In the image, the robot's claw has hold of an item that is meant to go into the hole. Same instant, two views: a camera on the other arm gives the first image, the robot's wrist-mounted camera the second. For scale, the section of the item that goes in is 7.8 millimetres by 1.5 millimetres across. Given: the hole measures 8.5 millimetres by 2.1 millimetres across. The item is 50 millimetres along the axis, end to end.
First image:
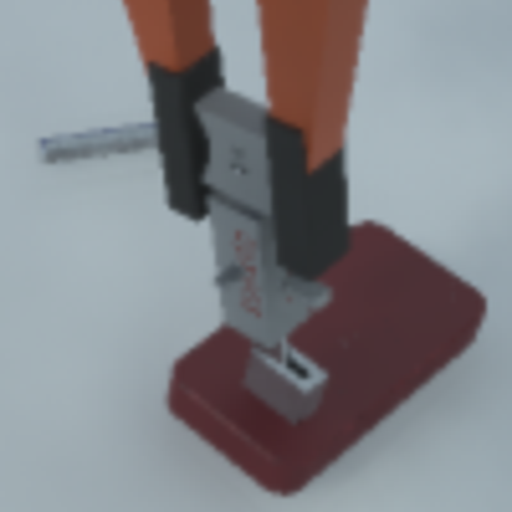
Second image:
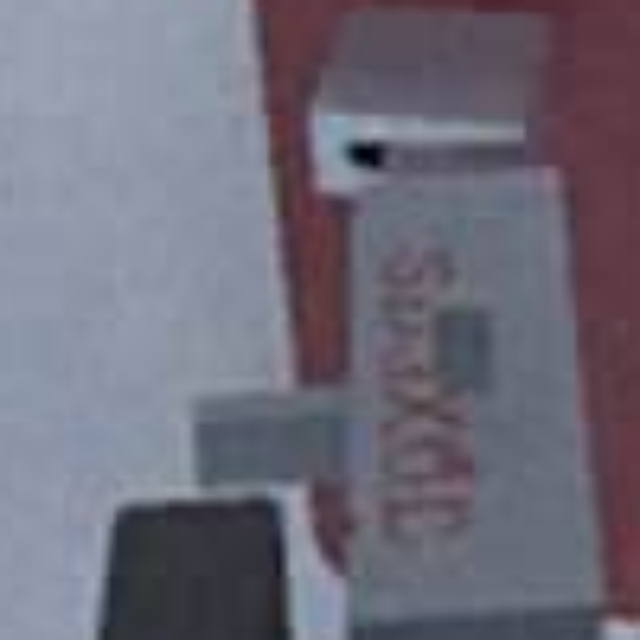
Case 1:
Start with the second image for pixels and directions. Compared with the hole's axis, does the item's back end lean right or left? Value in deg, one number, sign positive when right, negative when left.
11

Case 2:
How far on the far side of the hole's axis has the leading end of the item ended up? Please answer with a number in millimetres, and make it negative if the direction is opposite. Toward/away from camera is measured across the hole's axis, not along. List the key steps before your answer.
The second image: leading end at (455, 153), hole at (419, 160)
The first image: leading end at (270, 354), hole at (289, 362)
Let g be the gap along the axis, d the offset away from the second image's camera, and s the offset to the right in the second image
s ≈ 1.8 mm
In the second image it looks -0.9 mm out along the axis: 0.69 g + 0.72 d - 0.01 s = -0.9
In the first image it looks -3.4 mm across the axis (right is positive): 0.71 d - 0.71 s = -3.4
Solving: g = 1.8 mm, d = -3.0 mm
Answer: -3.0

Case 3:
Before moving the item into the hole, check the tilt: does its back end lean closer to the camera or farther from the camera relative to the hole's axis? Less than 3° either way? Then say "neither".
closer

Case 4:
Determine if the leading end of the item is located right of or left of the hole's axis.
right
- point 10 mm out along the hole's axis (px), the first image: (300, 324)
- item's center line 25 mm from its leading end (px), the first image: (259, 242)
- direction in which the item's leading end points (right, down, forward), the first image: [0.20, 0.69, 0.69]
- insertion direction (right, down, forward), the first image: [-0.02, 0.62, 0.78]
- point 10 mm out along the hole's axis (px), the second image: (377, 297)
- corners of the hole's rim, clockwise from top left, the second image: (344, 138), (492, 150), (495, 181), (347, 169)
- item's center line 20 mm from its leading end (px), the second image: (467, 427)
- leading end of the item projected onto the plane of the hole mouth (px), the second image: (462, 129)
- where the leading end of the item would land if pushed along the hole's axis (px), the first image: (268, 361)
